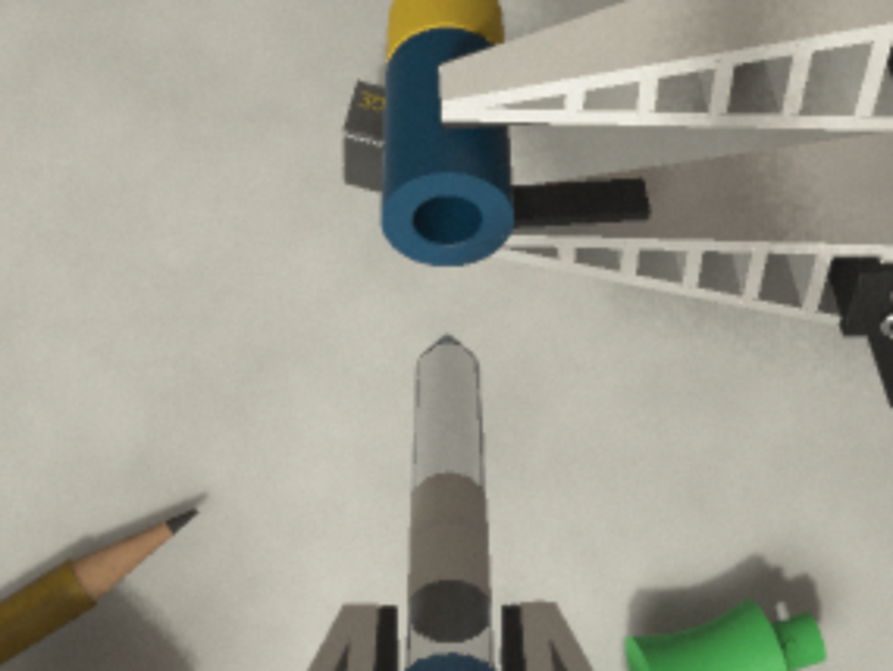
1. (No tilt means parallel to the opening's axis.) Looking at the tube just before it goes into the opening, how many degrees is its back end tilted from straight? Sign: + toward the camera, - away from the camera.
+19°

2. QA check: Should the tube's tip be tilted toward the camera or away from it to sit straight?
The tip should be tilted 19° toward the camera.

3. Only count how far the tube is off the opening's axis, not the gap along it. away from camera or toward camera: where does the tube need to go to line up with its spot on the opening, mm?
toward camera, 3.0 mm
